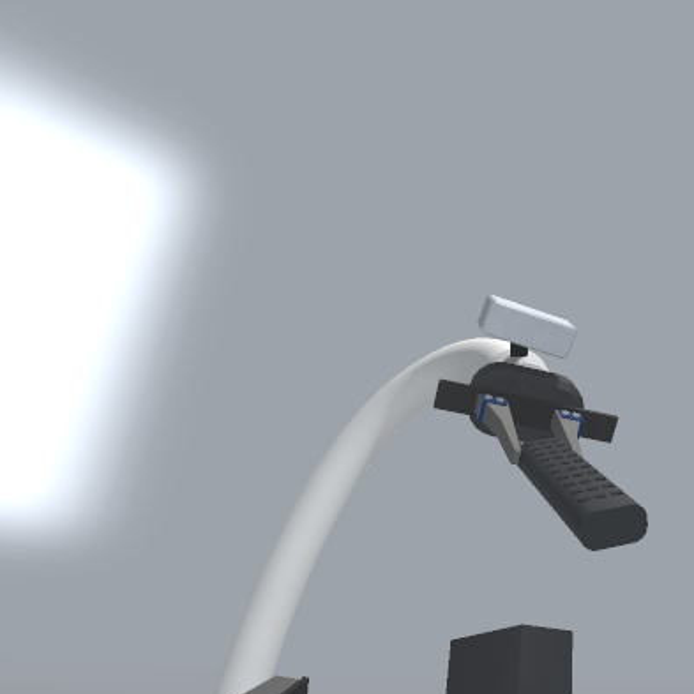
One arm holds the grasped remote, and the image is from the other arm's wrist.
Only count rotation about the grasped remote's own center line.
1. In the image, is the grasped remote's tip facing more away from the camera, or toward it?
Toward
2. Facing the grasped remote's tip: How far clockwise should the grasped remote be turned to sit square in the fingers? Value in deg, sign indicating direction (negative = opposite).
+19
